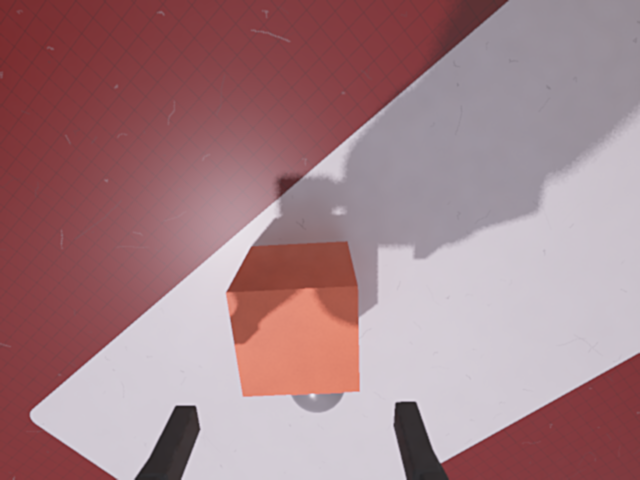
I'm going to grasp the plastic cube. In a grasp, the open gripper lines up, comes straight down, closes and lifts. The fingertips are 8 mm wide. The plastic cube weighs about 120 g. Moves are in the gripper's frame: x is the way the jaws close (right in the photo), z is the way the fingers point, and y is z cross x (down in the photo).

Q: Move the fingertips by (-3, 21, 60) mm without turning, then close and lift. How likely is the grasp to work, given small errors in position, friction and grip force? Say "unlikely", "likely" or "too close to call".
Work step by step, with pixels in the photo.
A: Open fingertips: (237, 351) and (360, 349)
Their height above the table: 24 mm
Way in: clear.
The fingers overlap it by 27 mm from their tips.
Width at the pads: 51 mm
Once gripped, the pads press on it head-on.
Weight: about 120 g
Center of mass: (299, 311), 25 mm horizontally from the middle of where it's gripped
The pads can hold that.
Answer: likely

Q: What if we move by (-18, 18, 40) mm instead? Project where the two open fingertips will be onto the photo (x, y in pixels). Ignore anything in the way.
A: (194, 375) and (333, 373)

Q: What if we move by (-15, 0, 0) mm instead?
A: (154, 417) and (348, 413)

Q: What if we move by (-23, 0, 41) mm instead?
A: (177, 341) and (321, 338)

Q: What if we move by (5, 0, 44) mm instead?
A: (244, 335) and (385, 333)

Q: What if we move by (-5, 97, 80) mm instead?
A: (253, 431) and (351, 429)

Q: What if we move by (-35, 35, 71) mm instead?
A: (186, 360) and (299, 358)

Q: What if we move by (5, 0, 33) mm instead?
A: (237, 352) and (389, 349)
